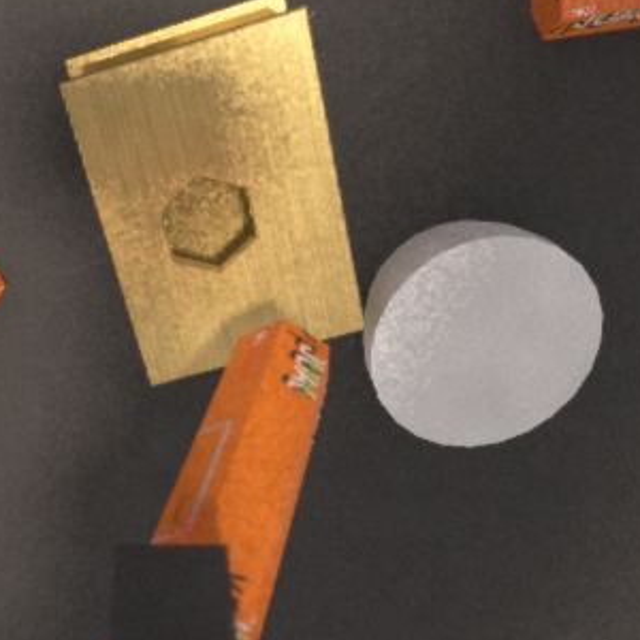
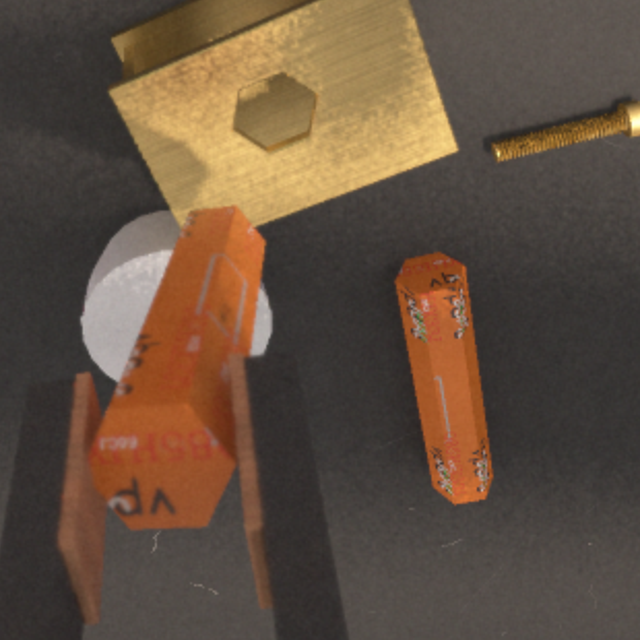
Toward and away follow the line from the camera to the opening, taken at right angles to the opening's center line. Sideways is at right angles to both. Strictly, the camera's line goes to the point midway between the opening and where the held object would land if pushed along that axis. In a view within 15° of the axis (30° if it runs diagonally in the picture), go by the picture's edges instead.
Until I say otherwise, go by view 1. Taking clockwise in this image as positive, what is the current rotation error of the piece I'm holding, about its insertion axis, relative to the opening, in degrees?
+14°
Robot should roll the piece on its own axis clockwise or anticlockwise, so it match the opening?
anticlockwise
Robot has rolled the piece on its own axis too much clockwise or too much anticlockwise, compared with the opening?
clockwise
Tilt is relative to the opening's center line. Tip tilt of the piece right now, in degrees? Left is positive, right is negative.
-19°
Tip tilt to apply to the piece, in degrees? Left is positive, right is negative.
+19°
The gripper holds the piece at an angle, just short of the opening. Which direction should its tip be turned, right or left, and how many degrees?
Left, 19 degrees
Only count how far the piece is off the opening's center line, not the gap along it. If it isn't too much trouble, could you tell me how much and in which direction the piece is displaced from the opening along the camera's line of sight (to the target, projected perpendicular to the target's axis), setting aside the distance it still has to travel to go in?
20 mm away from the camera
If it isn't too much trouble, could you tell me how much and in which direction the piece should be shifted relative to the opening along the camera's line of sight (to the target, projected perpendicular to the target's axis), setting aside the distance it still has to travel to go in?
20 mm toward the camera
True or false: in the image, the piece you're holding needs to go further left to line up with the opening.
True
